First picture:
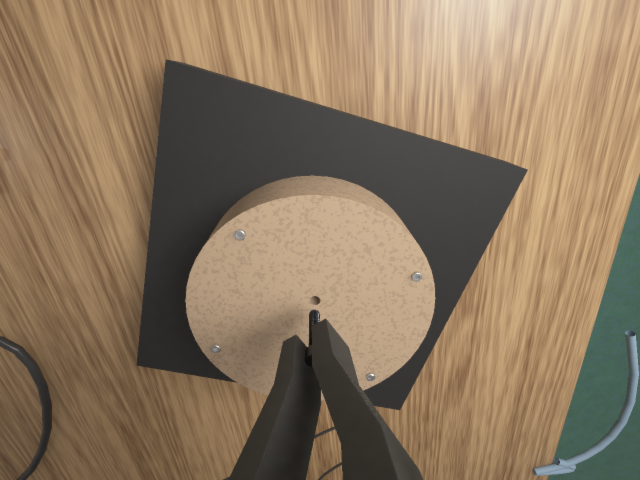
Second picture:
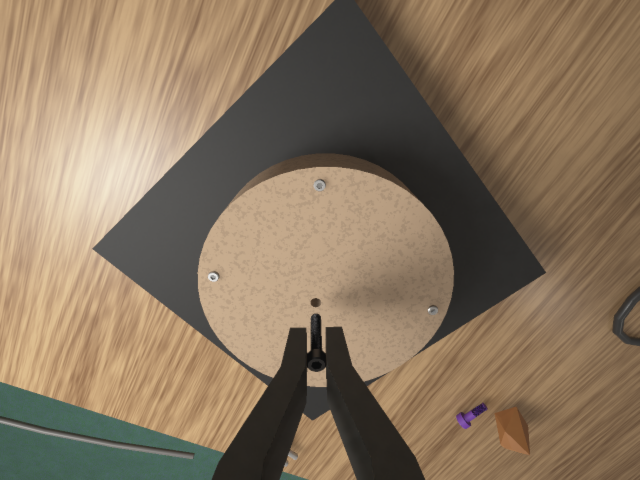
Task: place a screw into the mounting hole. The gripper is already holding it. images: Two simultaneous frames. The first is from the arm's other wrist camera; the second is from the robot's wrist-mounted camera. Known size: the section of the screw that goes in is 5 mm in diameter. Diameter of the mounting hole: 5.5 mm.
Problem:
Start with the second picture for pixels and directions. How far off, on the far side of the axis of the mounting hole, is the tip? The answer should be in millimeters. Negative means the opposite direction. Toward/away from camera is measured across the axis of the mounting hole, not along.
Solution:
0.7
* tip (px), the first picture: [314, 313]
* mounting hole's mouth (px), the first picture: [314, 300]
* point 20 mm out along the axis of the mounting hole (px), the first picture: [315, 327]
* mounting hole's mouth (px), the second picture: [315, 302]
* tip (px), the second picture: [315, 317]
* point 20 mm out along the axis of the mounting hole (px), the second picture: [315, 329]
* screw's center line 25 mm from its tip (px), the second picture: [316, 357]
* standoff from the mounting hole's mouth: 10.7 mm
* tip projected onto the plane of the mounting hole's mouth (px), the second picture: [316, 303]
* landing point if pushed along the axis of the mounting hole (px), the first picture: [314, 299]
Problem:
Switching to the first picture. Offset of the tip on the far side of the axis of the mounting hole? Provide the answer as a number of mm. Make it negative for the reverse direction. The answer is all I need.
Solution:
-0.5
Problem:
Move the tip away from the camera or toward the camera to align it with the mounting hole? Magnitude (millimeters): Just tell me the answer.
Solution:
away, 0.5 mm
